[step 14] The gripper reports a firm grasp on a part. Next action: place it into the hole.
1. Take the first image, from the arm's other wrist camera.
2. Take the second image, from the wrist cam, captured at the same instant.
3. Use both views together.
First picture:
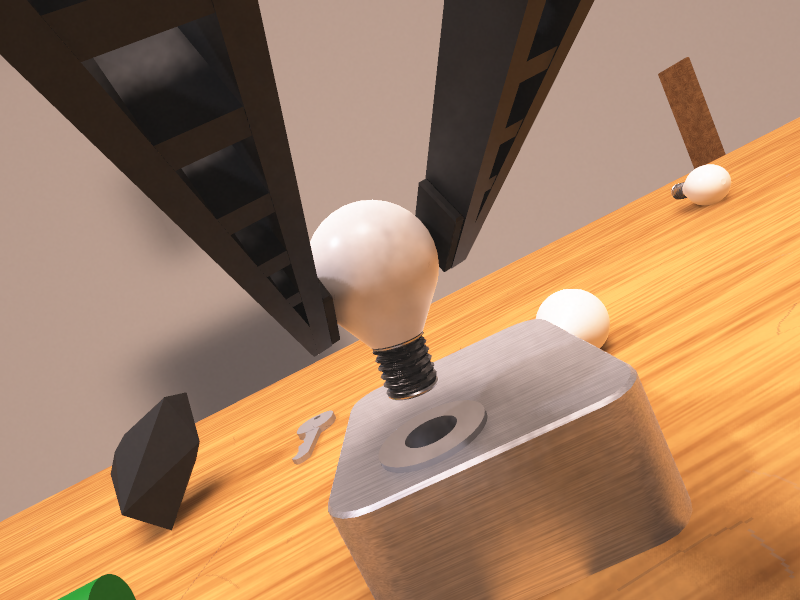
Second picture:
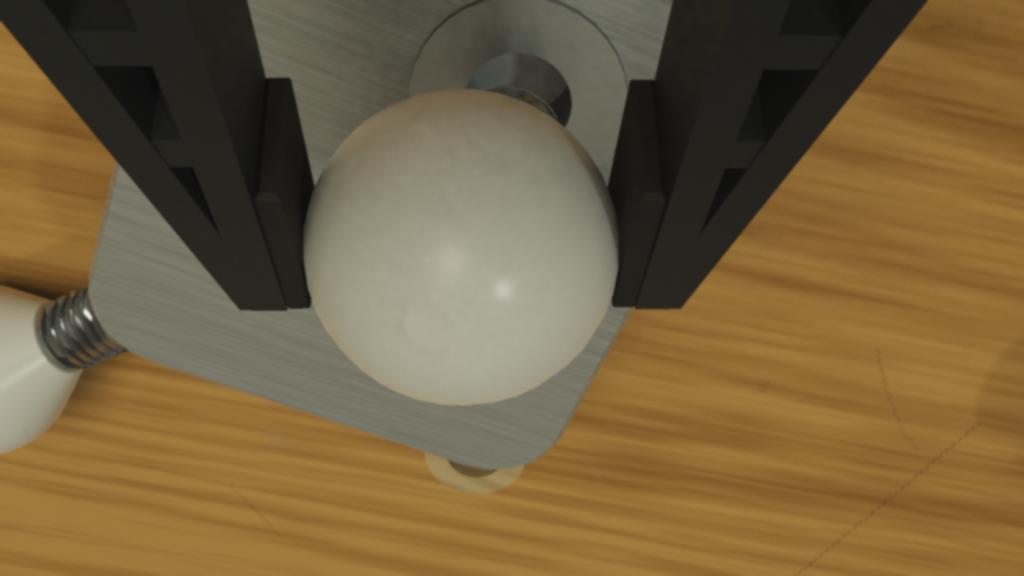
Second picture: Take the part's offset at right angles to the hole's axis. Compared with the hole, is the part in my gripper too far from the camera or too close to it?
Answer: It's too close to the camera.
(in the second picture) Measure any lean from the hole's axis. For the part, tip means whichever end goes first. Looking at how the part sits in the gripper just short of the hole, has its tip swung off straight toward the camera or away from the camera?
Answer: Its tip has swung 4° away from the camera.
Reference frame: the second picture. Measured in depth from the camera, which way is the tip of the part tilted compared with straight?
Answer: Away from the camera
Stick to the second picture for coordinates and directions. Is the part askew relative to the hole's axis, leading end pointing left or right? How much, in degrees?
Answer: 6 deg right
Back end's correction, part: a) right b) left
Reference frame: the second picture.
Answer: a
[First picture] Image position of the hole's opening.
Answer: (430, 431)
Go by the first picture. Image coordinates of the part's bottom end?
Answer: (413, 388)
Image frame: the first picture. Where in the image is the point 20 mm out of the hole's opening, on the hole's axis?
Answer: (391, 351)
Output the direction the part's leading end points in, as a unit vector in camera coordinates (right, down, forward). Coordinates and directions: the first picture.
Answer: [0.31, 0.94, 0.16]
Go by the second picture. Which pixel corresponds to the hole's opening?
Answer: (517, 104)
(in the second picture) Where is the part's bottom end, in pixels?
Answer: (509, 136)
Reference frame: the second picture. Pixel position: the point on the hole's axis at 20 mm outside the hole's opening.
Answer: (510, 183)
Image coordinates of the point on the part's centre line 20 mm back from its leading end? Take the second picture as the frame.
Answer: (477, 211)
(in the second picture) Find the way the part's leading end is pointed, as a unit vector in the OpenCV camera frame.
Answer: [0.15, -0.47, 0.87]
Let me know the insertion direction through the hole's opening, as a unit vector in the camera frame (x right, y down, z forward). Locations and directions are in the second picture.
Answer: [0.04, -0.54, 0.84]
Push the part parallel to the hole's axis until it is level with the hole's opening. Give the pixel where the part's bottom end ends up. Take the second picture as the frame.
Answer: (513, 97)
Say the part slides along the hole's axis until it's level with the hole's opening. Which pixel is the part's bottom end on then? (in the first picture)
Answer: (434, 430)
